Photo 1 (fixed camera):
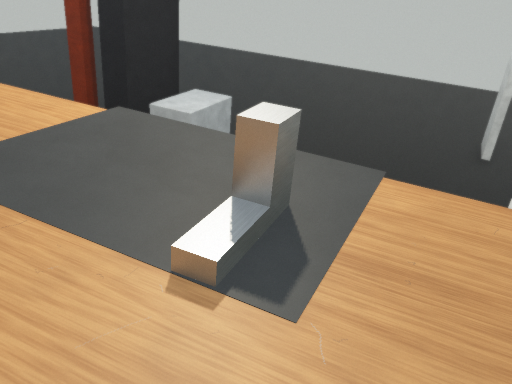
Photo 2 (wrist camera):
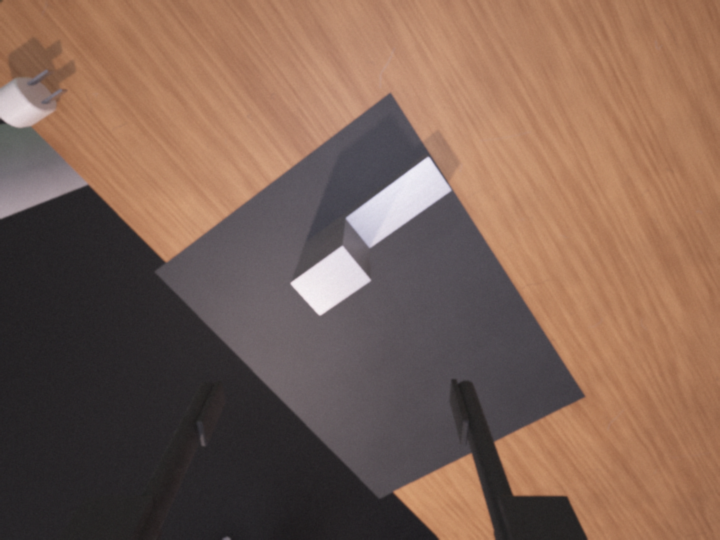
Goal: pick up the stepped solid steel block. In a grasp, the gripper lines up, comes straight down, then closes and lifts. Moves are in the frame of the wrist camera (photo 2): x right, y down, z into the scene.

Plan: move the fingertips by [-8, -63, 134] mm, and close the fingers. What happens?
It slips out as the fingers close.

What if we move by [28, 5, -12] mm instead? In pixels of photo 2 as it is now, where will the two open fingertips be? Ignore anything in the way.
[302, 416] and [548, 415]

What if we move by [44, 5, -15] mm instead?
[353, 419] and [606, 418]
